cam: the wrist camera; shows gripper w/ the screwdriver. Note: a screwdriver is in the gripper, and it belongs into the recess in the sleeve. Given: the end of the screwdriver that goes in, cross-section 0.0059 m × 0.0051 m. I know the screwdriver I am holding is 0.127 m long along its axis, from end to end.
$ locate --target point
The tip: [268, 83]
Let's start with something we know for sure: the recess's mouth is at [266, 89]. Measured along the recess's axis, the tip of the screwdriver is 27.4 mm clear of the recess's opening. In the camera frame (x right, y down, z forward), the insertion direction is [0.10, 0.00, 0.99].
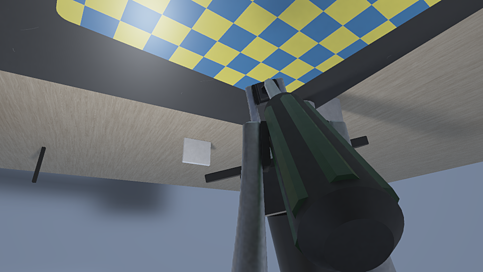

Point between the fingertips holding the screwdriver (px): [293, 124]
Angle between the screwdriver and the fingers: 39°
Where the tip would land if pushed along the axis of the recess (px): [268, 90]
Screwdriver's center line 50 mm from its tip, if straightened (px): [268, 58]
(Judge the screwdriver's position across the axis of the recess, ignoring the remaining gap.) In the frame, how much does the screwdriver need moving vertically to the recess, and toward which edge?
1.1 mm, toward the top edge
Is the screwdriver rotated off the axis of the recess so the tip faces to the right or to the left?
Left
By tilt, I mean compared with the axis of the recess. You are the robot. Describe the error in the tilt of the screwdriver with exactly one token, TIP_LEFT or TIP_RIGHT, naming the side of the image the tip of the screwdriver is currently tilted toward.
TIP_LEFT
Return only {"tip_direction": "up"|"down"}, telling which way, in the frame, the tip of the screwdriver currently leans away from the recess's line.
{"tip_direction": "up"}
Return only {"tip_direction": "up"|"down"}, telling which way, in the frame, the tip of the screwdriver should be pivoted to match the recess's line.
{"tip_direction": "down"}
